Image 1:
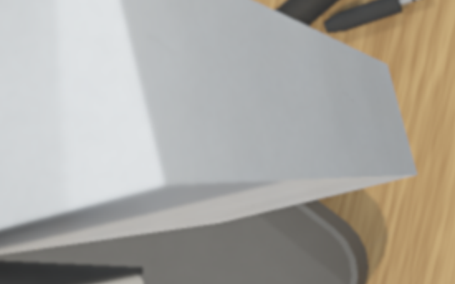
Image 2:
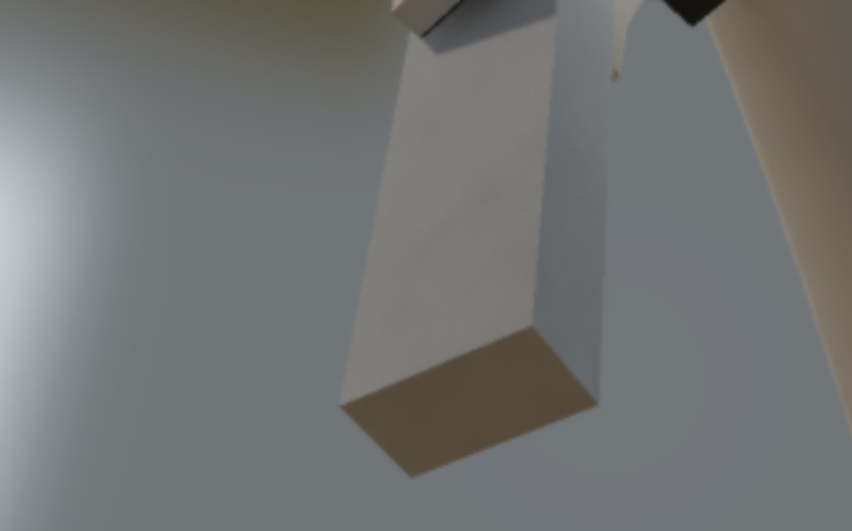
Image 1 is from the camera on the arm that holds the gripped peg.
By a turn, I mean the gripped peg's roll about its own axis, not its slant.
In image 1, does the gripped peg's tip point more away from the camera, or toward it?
away
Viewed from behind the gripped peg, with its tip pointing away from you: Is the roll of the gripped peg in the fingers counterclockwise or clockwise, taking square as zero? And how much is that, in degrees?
counterclockwise, 14°
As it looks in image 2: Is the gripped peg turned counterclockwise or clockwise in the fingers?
clockwise
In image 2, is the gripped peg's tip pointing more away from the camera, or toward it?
toward
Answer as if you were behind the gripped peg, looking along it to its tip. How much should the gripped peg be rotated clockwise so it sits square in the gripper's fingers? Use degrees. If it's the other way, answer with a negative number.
14
